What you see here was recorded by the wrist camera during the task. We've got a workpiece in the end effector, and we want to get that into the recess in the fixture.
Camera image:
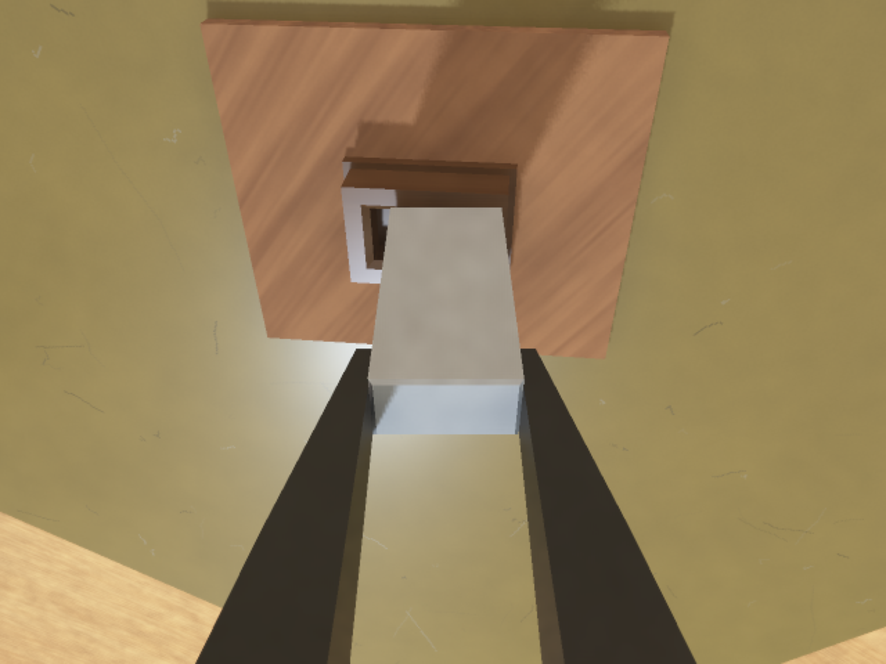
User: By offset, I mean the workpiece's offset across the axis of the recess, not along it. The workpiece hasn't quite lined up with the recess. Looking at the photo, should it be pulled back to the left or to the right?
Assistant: It should be pulled back to the left.
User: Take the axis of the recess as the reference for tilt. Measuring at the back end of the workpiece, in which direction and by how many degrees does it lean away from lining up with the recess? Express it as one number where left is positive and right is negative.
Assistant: -5.6°
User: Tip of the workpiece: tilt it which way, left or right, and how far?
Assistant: 5.6° to the right
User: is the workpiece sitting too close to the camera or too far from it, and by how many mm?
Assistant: too close to the camera, 5.6 mm
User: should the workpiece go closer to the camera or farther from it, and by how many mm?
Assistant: farther from the camera, 5.6 mm
